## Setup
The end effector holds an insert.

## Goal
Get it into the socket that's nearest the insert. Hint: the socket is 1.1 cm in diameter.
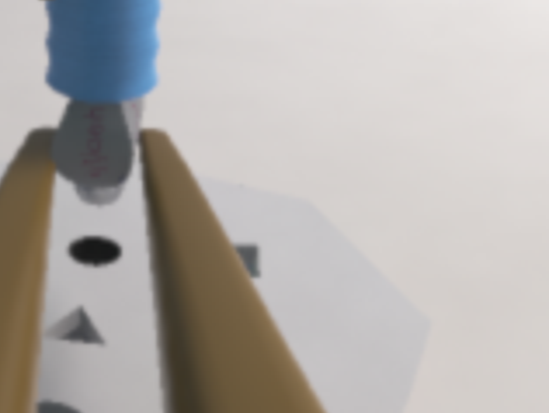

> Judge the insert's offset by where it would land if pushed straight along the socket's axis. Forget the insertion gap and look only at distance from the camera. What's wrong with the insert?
Too close to the camera.

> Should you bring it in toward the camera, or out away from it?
Out away from it
